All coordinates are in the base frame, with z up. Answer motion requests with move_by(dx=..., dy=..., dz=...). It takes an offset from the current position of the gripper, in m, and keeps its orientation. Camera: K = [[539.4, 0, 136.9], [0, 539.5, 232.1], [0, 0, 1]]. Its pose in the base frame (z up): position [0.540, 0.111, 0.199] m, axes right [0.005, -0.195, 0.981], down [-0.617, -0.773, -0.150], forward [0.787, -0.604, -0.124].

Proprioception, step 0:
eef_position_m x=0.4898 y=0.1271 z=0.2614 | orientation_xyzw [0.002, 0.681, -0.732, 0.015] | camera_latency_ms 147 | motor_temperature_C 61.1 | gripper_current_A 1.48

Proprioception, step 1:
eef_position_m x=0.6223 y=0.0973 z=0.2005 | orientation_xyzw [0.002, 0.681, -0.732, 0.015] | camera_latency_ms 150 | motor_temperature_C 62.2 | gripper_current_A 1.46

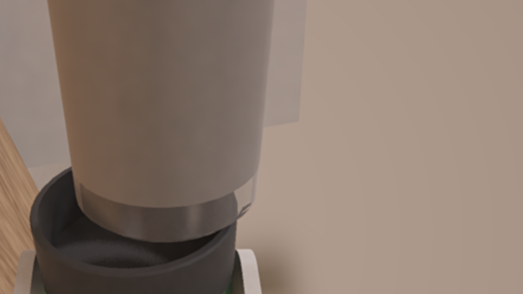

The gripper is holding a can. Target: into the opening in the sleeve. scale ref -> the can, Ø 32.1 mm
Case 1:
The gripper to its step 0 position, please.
move_by(dx=-0.1325, dy=0.0298, dz=0.0609)
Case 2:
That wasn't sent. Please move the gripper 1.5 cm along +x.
move_by(dx=0.0150, dy=0.0000, dz=0.0000)
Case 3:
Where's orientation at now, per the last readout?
[0.002, 0.681, -0.732, 0.015]
